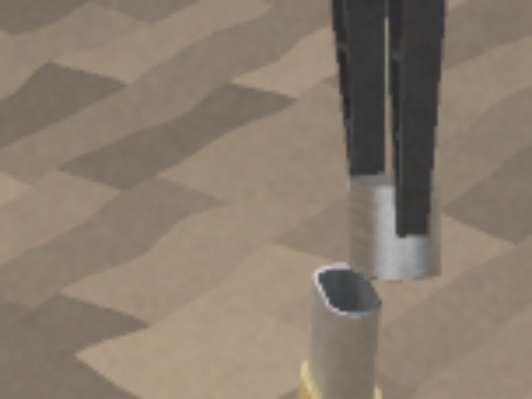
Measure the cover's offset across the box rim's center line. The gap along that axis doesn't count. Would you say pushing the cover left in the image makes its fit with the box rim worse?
No
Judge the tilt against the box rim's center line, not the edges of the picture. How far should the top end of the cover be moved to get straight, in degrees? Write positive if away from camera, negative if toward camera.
-21°
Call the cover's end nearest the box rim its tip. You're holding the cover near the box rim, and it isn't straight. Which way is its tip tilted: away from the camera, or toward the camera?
toward
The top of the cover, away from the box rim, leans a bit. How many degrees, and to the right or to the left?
5° to the left
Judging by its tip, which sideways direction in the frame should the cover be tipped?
Left
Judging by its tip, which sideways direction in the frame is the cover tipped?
Right
